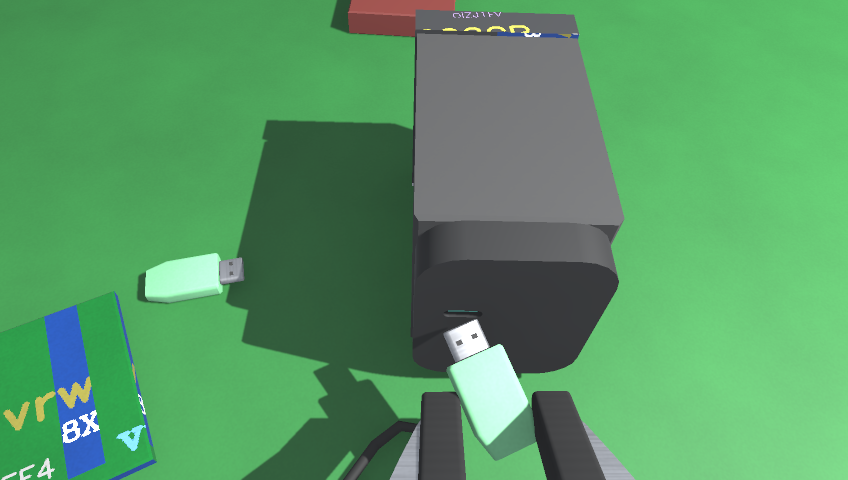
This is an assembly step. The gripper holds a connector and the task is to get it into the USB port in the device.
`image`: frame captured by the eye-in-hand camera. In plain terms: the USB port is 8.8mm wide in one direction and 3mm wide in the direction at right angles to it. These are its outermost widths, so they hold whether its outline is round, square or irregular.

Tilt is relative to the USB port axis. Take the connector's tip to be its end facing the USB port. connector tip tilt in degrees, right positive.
-22
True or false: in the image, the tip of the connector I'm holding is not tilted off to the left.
False
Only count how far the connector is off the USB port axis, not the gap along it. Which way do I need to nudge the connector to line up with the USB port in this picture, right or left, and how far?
Right, 1 mm
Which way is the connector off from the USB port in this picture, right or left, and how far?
Left, 1 mm
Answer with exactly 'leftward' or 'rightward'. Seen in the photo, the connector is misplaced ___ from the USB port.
leftward
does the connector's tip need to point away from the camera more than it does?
yes
